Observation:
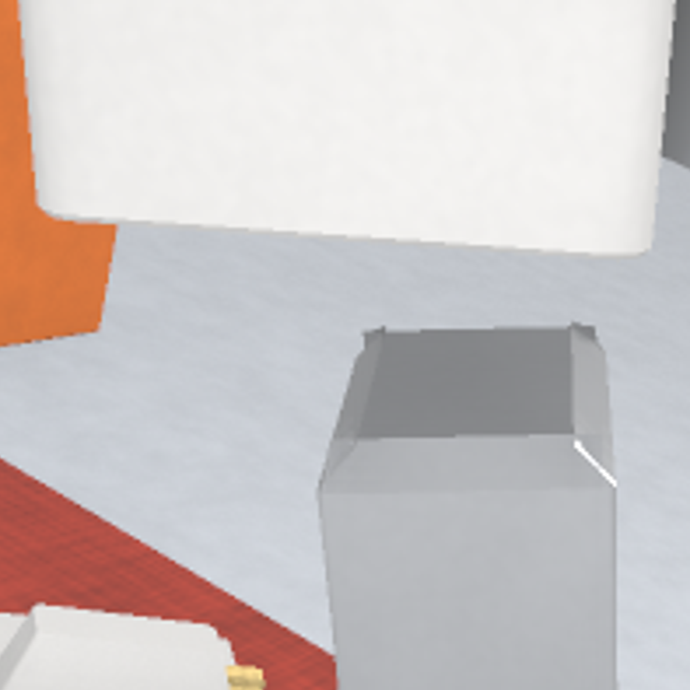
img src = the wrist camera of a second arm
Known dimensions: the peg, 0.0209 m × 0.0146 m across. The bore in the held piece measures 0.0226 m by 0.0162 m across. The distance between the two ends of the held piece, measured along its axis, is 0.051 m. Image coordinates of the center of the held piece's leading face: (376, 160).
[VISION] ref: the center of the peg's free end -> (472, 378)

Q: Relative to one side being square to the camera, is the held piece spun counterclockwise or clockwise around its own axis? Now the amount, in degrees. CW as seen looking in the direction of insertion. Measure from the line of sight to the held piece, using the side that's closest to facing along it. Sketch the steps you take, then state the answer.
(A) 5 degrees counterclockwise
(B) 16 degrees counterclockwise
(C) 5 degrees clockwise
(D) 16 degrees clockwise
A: Across its leading end, its midline runs from (112, 140) to (637, 179)
Square to the camera, that would run from (108, 145) to (635, 174)
So it's rolled about 5° clockwise
Answer: C
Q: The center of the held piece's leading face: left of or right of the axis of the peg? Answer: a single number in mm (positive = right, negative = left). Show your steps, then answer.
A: Leading end at (376, 160), peg at (472, 378)
Gap along the axis ≈ 10.9 mm
Pushed straight on, it lands at (394, 376)
Its miss has a component of 77.8 px left
Scale that way ≈ 18.93 px/mm
Offset = 77.8 / 18.93 = 4.1 mm
Answer: -4.1
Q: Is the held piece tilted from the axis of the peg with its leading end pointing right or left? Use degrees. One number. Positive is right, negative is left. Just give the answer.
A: -5
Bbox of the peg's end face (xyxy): [327, 318, 601, 449]
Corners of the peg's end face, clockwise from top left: (364, 324), (593, 318), (601, 443), (327, 449)
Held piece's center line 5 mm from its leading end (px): (377, 50)
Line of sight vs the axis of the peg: 71 degrees
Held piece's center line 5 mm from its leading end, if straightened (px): (367, 50)
